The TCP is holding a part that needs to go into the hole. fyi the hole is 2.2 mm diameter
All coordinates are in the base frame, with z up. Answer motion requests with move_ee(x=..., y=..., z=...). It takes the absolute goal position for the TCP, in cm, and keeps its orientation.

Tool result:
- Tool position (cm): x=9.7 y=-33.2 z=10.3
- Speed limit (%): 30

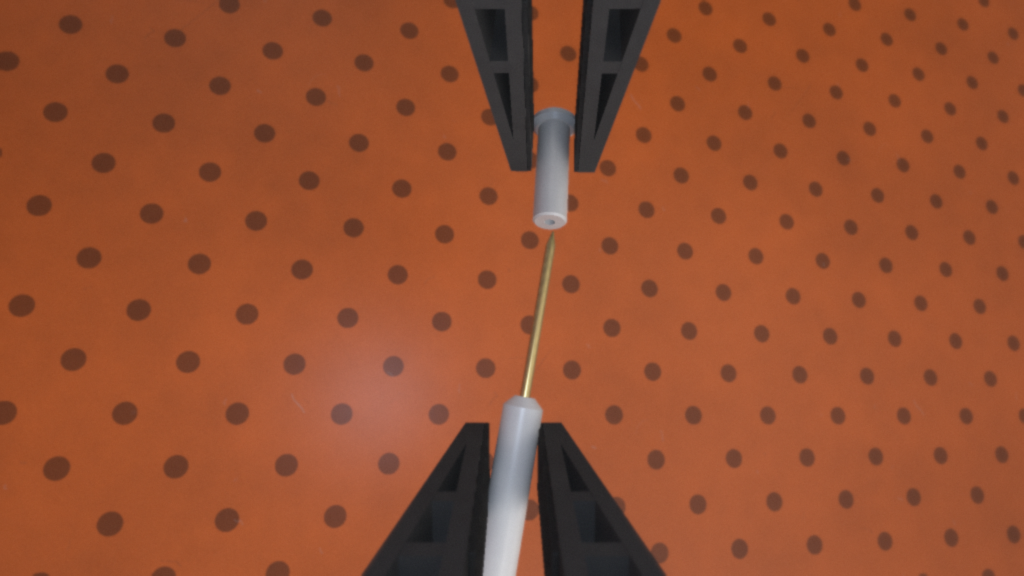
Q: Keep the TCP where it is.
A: move_ee(x=9.7, y=-33.2, z=10.3)
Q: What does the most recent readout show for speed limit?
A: 30%
